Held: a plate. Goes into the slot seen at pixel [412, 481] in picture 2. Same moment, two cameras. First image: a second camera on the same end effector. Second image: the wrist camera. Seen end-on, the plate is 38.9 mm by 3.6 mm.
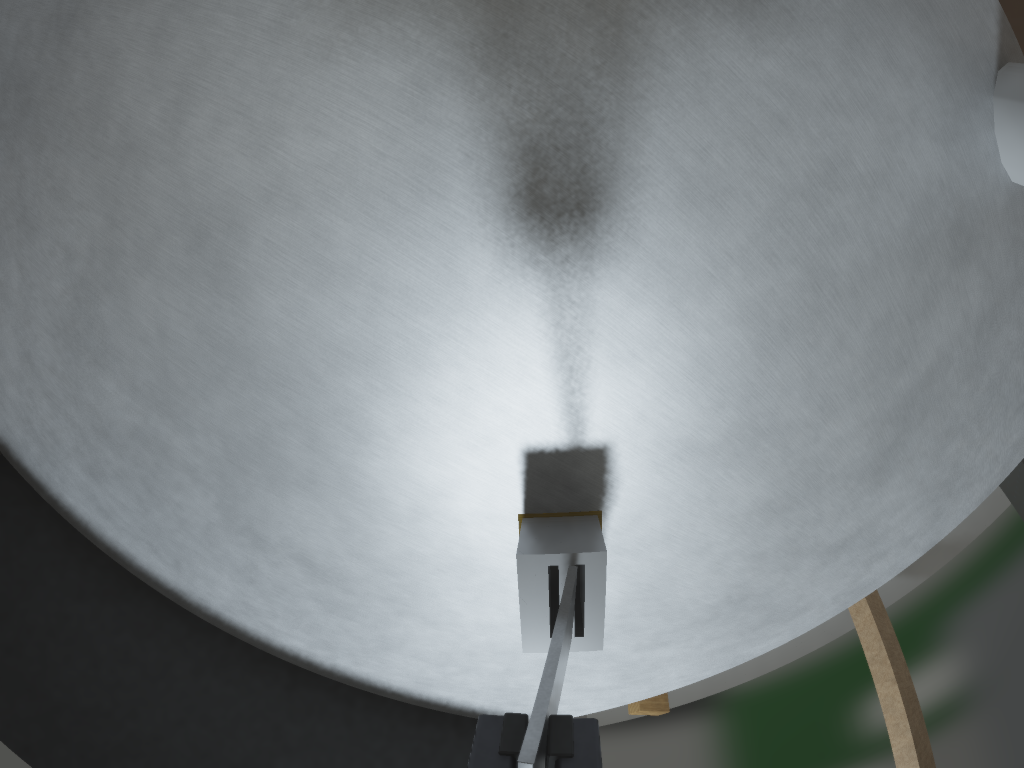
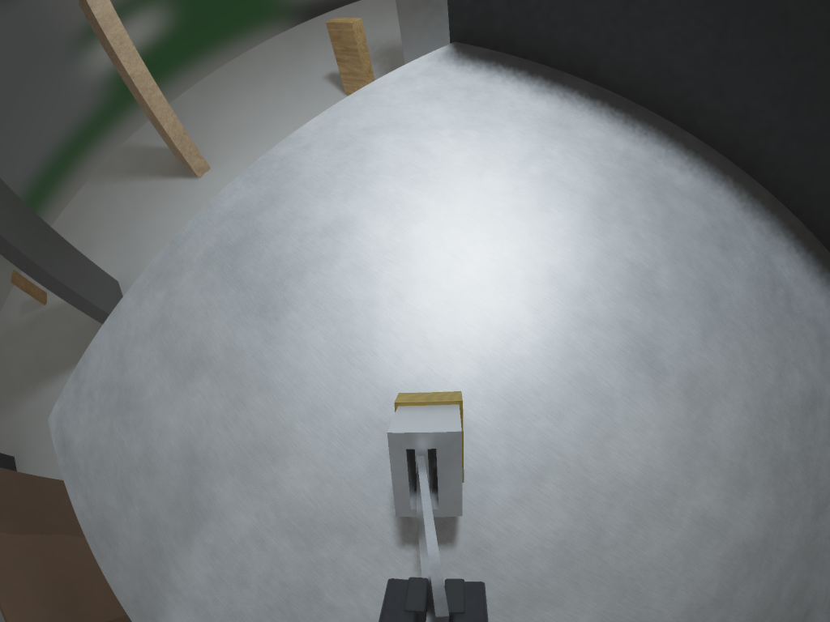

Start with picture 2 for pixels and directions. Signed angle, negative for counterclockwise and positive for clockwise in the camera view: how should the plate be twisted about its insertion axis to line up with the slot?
-3°
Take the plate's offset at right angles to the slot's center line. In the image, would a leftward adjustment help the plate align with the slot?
Yes
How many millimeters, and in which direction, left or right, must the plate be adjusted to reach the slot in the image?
4.3 mm, left
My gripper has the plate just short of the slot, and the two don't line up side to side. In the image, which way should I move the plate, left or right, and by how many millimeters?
Left, 4.3 mm
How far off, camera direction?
1.0 mm too far from the camera.
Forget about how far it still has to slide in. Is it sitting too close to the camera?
No
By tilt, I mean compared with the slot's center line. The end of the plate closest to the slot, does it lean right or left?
It leans left.
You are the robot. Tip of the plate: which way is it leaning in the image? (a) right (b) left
b
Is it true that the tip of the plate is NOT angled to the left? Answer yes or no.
no
